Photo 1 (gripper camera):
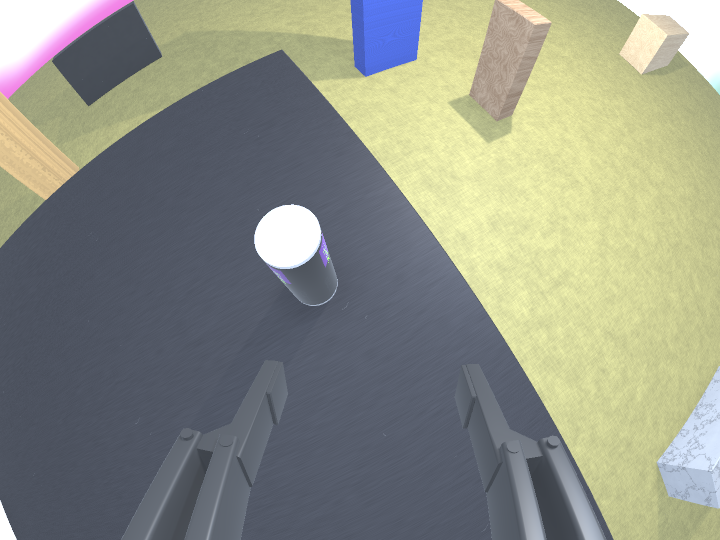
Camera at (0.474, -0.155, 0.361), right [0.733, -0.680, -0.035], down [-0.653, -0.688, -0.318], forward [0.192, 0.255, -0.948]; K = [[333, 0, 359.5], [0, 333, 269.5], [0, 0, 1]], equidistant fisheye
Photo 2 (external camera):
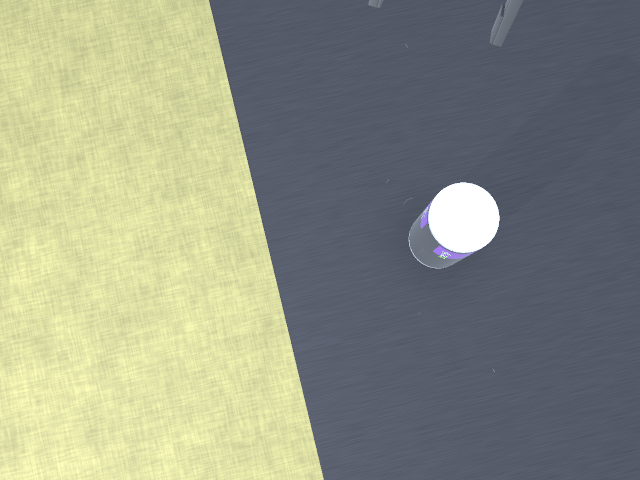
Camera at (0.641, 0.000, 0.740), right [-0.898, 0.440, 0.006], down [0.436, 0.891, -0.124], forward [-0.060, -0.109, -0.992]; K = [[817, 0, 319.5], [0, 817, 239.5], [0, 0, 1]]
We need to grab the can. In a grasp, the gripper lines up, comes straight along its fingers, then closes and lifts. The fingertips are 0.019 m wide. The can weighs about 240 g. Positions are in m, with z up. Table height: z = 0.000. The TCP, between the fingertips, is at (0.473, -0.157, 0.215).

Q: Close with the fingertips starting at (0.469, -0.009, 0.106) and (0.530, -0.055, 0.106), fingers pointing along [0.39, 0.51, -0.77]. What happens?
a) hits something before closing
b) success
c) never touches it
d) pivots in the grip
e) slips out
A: b
